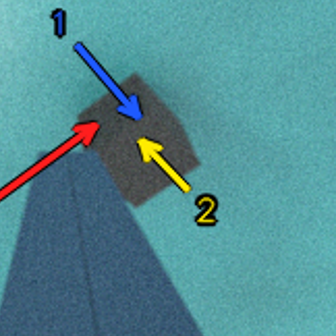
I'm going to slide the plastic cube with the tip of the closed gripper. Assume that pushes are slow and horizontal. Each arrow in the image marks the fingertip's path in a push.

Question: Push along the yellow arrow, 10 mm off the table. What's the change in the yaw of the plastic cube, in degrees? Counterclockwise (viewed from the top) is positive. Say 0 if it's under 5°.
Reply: 0
